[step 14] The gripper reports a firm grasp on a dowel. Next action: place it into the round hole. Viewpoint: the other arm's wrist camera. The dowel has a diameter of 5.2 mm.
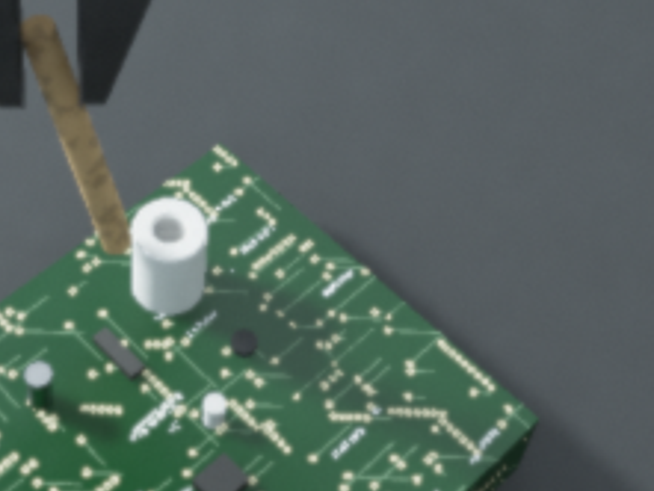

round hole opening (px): (169, 228)
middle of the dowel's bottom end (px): (118, 241)
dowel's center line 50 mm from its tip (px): (38, 31)
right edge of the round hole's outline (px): (186, 228)
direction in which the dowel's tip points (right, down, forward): [0.17, 0.68, 0.71]
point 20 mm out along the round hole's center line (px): (171, 155)
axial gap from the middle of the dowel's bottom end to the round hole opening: 0.16 cm
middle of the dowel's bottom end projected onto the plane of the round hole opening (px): (118, 247)
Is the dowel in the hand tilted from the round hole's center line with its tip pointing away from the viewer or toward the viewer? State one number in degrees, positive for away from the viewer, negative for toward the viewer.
-2
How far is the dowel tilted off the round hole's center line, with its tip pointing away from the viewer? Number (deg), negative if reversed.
-2
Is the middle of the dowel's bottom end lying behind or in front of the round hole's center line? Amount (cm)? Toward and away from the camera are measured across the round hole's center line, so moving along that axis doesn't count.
in front, 0.36 cm
